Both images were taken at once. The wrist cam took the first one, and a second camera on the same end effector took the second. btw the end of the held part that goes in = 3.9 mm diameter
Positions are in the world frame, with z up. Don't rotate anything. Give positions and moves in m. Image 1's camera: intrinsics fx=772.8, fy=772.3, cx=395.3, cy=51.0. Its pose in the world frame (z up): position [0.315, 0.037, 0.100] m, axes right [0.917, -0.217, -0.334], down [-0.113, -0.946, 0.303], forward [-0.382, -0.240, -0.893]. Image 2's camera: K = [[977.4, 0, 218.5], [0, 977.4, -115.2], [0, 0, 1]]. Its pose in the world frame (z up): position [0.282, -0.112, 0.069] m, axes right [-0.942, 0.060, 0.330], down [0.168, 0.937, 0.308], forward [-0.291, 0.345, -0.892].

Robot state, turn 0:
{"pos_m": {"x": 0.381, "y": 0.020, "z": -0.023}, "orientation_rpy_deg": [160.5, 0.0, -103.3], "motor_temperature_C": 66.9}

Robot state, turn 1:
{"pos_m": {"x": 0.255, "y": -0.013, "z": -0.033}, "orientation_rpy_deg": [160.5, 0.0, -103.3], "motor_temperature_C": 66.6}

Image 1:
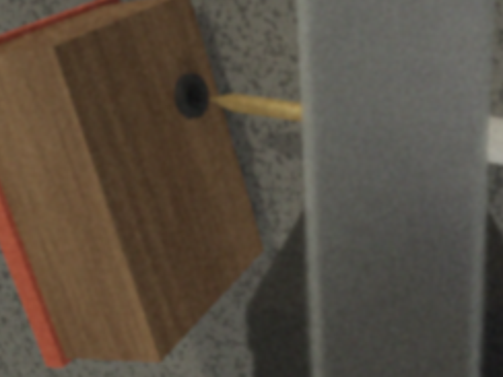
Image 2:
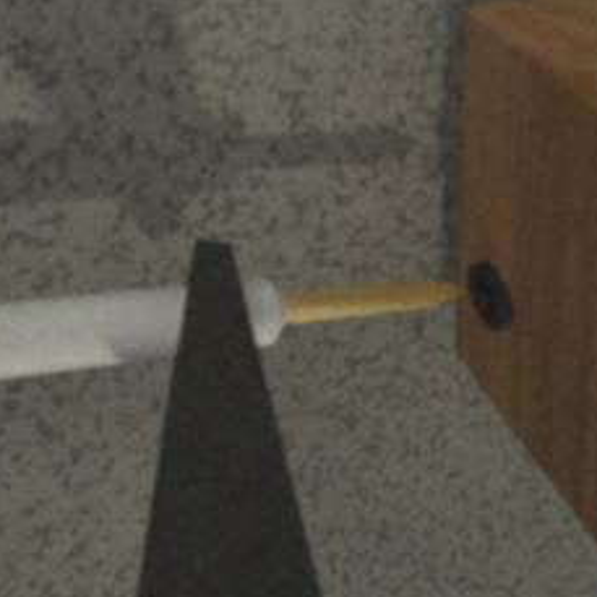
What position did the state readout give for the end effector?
{"x": 0.255, "y": -0.013, "z": -0.033}
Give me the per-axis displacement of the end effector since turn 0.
{"x": -0.126, "y": -0.033, "z": -0.010}
